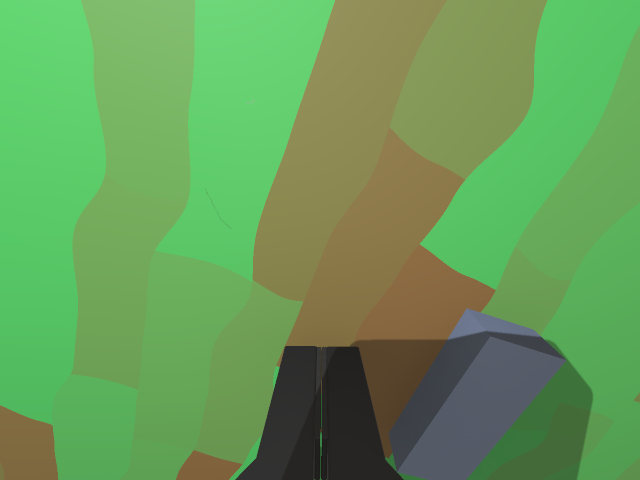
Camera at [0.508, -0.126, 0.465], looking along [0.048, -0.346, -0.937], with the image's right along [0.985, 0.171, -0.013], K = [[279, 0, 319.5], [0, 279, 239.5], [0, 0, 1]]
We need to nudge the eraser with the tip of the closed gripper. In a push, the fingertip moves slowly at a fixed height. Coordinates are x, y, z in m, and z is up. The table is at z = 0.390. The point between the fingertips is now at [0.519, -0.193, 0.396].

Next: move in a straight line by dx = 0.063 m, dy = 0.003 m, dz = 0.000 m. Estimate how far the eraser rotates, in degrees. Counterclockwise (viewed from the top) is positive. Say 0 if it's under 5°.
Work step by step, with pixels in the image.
The push goes from [321, 365] to [516, 385].
In the image, it goes mostly right.
The center of mass is at [463, 402].
The push's line passes above the center of mass.
Pushing right, above the center of mass, turns it clockwise.
Answer: -50

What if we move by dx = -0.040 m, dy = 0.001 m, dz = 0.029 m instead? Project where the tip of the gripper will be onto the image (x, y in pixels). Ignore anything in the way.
[134, 443]
